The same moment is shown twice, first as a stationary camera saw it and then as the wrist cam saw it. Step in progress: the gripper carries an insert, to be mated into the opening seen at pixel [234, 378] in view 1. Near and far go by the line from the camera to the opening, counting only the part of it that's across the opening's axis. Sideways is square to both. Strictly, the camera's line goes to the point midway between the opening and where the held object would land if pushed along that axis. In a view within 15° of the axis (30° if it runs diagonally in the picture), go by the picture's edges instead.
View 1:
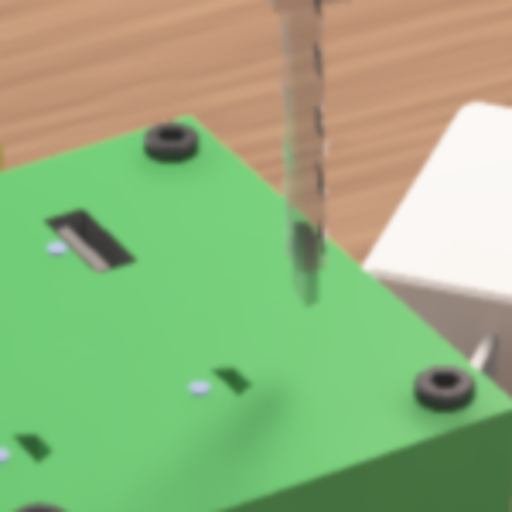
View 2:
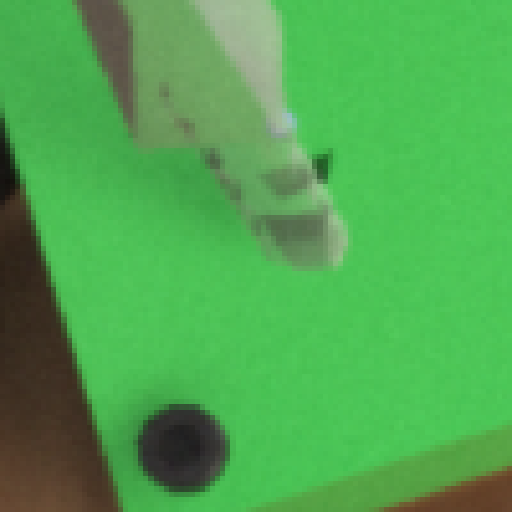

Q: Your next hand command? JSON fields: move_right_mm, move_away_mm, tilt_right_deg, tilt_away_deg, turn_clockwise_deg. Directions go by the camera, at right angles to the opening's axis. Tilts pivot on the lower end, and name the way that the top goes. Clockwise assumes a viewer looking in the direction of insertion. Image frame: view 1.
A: {"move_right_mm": -7.4, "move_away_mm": -4.4, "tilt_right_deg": 1, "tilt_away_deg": 1, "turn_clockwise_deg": -15}
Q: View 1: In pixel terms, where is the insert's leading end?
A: (306, 296)
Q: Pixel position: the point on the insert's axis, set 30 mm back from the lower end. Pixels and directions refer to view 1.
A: (301, 40)
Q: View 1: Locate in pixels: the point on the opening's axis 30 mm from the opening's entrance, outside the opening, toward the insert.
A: (233, 126)
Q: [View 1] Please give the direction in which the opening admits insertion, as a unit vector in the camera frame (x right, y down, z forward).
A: [0.01, 0.79, 0.62]
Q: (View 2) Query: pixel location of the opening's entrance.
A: (298, 176)
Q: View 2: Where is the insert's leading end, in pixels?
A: (315, 259)
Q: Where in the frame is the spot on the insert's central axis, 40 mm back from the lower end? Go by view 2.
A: (193, 57)
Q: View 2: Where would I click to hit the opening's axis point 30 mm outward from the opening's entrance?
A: (215, 38)
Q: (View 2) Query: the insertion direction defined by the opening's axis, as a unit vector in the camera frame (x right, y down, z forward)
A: [-0.01, 0.18, 0.98]
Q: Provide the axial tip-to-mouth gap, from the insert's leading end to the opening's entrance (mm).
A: 7.3 mm
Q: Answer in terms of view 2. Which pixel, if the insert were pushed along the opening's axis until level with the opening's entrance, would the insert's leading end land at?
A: (332, 285)
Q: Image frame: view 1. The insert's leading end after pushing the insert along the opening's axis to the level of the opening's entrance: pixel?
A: (306, 355)
